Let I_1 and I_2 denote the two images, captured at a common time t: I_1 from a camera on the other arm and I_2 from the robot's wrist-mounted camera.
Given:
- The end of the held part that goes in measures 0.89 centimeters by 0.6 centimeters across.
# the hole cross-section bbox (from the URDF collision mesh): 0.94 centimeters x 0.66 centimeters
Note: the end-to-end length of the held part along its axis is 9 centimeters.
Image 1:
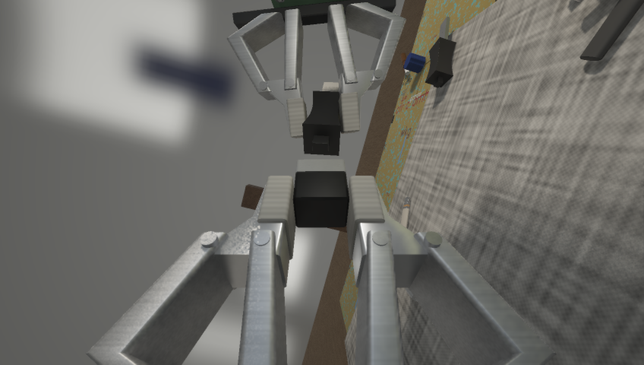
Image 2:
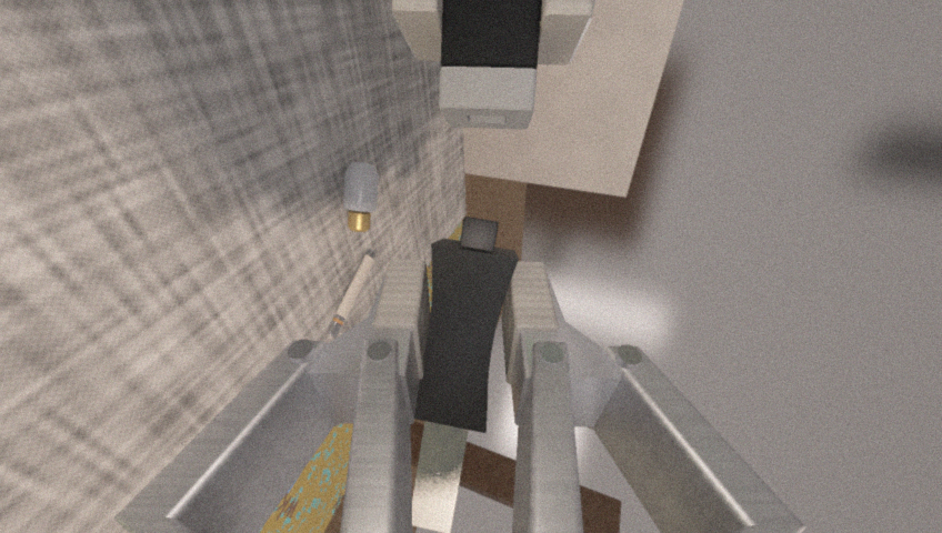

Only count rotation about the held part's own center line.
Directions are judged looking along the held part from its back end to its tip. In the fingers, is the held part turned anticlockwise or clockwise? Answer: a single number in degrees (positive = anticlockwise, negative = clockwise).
5
